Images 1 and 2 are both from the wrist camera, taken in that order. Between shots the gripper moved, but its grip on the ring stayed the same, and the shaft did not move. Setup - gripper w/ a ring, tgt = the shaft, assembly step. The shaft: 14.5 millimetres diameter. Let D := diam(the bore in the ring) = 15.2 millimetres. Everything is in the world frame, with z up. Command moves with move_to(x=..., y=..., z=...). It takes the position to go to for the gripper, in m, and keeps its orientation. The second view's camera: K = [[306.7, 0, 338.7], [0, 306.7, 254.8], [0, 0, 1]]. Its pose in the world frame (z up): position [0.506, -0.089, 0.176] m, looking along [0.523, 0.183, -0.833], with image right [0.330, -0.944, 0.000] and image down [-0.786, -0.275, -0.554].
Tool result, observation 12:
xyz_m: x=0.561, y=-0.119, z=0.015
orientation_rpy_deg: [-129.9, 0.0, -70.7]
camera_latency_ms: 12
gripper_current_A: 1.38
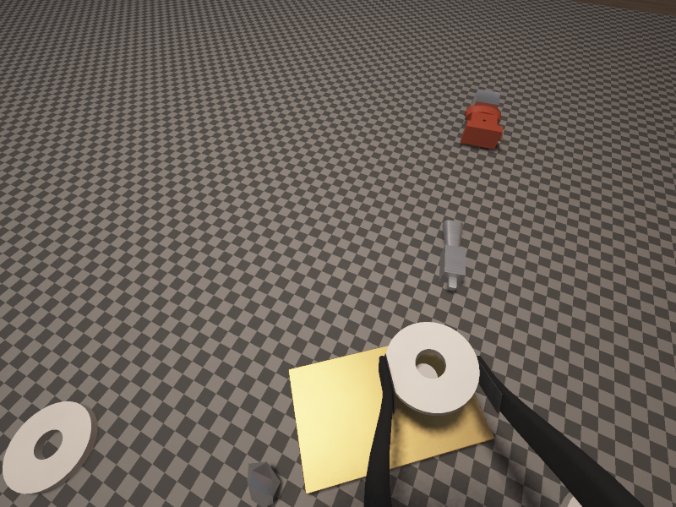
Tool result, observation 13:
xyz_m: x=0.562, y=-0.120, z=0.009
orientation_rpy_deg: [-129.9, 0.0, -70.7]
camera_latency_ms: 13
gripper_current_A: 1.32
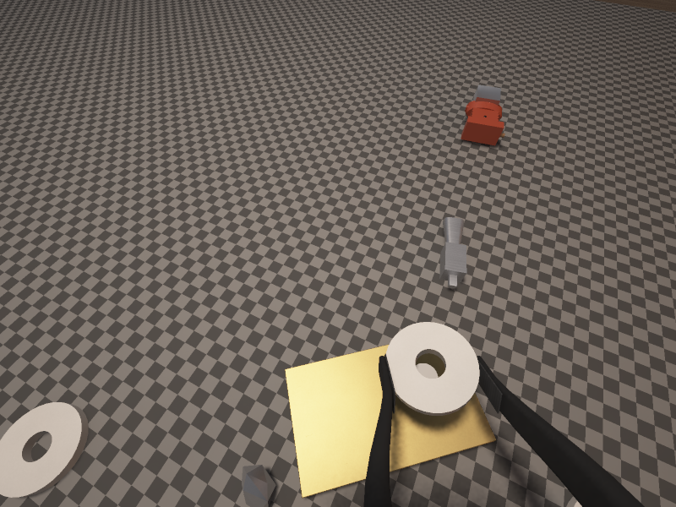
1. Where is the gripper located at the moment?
x=0.562, y=-0.120, z=0.009
